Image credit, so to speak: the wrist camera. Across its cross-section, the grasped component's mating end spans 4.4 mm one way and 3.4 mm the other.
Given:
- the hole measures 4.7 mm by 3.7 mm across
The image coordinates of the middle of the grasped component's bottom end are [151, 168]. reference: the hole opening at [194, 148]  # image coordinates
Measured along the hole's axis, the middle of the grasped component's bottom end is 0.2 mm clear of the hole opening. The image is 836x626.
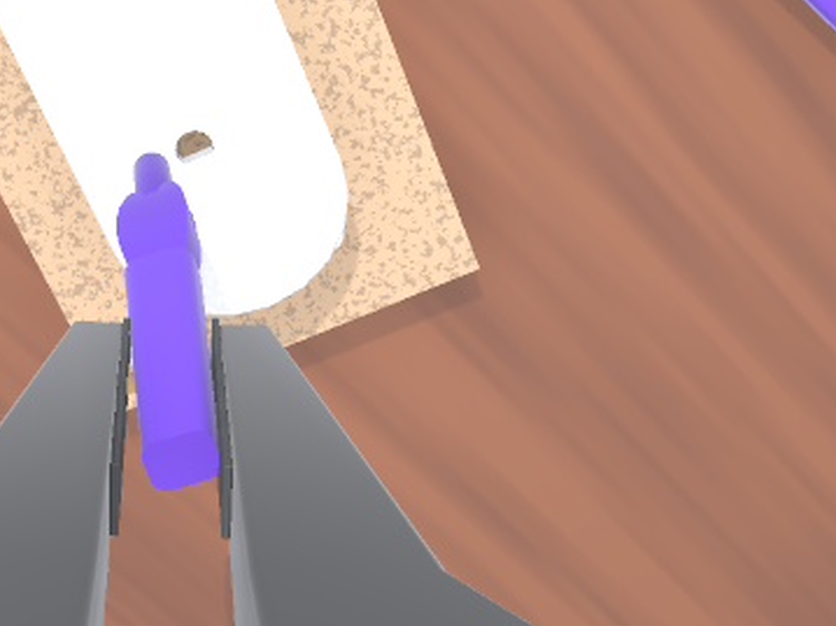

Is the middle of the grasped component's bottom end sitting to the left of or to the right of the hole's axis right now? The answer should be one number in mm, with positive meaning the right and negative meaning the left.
-5.5
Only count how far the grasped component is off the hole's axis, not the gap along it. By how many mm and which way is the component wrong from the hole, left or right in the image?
5.5 mm left
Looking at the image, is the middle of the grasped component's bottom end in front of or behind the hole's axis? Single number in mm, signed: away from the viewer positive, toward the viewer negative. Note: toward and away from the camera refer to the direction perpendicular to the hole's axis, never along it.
+1.7
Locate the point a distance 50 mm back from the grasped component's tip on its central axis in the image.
[172, 369]
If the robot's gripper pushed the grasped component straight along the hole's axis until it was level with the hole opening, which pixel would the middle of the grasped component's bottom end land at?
[151, 168]
